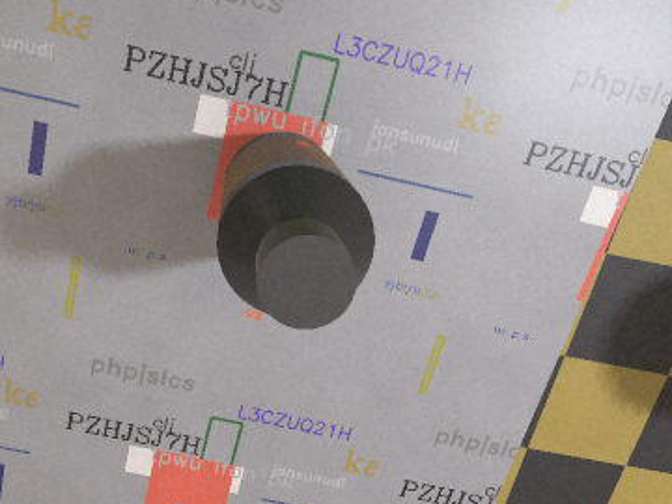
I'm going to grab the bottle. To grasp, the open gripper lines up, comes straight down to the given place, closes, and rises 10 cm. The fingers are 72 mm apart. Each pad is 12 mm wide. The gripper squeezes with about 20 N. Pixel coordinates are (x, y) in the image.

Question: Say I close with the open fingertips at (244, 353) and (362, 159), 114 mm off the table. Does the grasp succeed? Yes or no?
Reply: Yes
